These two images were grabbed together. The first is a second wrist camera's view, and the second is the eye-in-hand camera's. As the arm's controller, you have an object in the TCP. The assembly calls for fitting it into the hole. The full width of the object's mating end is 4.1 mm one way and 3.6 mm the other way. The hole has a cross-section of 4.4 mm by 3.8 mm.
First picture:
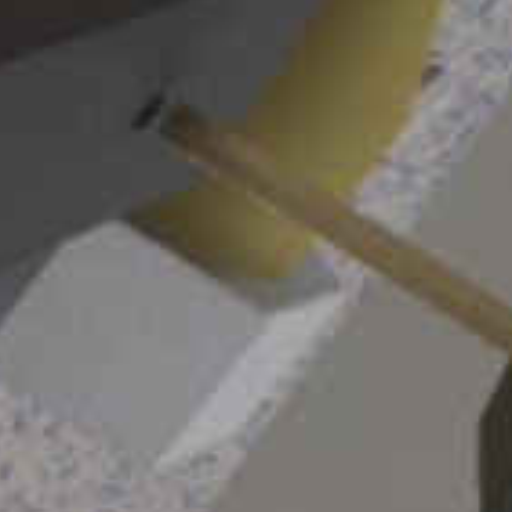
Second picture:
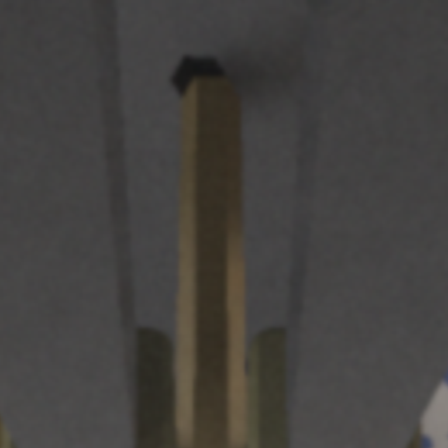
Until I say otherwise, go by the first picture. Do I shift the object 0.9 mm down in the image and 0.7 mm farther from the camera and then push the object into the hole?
No. Tilt the object's tail end 9° down in the image and 6° farther from the camera, pivoting on its tip. Roll it 2° counterclockwise, as seen from its tail end. Then make that move, and guide it straight in.
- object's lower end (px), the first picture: [171, 120]
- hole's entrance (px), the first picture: [148, 113]
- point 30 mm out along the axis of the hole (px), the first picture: [403, 344]
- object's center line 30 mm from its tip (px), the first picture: [459, 300]
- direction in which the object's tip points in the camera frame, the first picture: [-0.82, -0.50, 0.28]
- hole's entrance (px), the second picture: [200, 82]
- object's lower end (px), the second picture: [211, 98]
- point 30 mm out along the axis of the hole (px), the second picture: [104, 350]
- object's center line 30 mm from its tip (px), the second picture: [211, 373]
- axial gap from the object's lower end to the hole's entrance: 2.1 mm
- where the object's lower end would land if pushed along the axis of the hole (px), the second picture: [217, 81]
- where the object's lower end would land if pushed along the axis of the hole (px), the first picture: [153, 104]
